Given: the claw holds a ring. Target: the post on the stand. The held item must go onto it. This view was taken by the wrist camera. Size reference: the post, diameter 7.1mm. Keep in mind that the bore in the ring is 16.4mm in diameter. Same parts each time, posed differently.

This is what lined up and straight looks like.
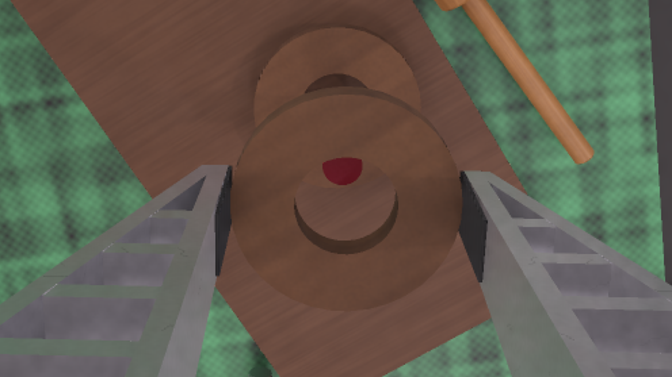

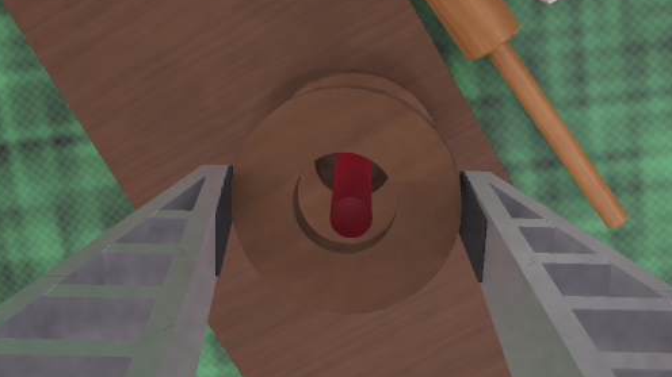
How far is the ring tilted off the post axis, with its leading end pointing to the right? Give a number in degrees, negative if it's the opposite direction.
5

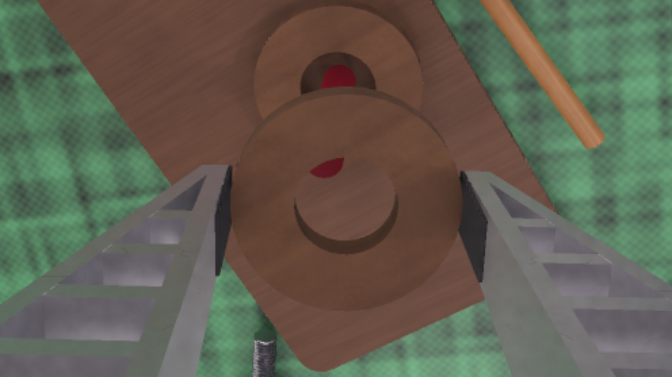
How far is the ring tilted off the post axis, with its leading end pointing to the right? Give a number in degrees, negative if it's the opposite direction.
-4

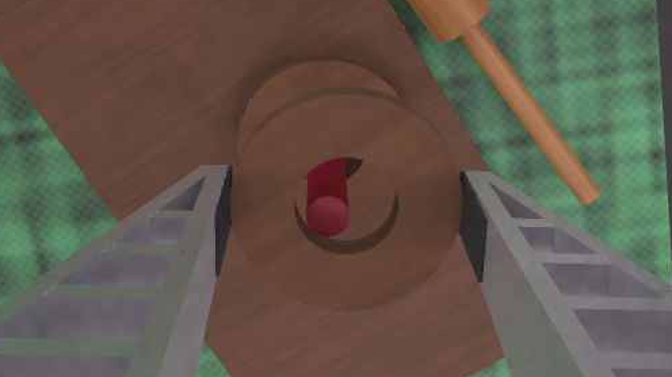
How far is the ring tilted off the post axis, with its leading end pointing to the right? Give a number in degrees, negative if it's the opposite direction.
0

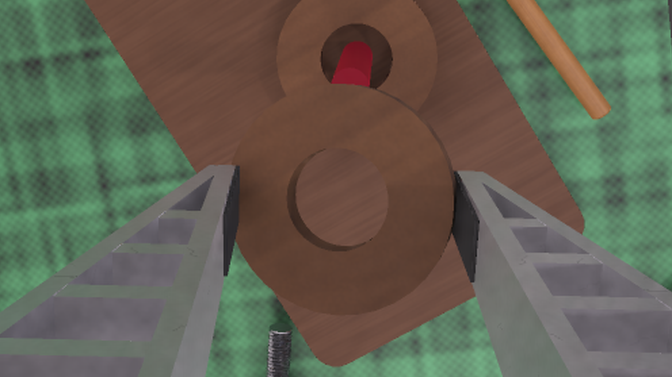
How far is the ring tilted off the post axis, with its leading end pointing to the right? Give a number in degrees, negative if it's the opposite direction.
10

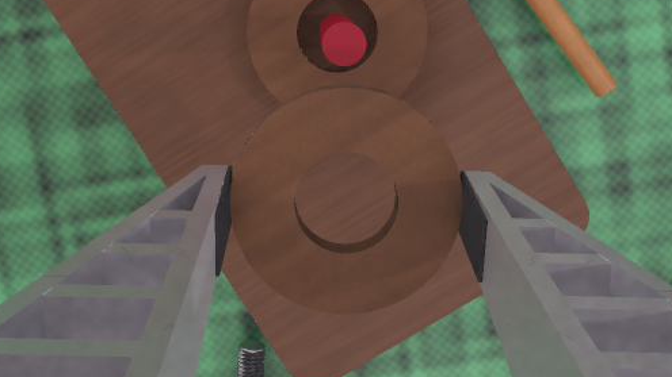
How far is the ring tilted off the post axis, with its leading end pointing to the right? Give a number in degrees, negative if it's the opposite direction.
0

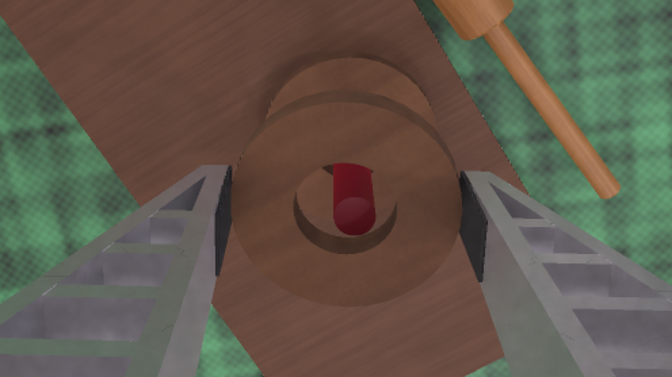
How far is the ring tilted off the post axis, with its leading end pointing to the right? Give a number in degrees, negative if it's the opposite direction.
3

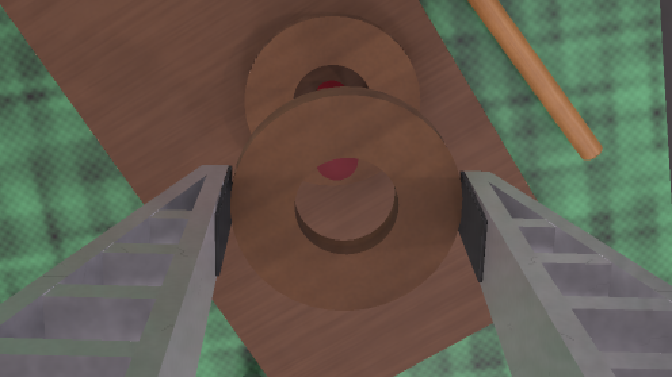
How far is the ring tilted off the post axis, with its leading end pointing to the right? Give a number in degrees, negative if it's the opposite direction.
-1
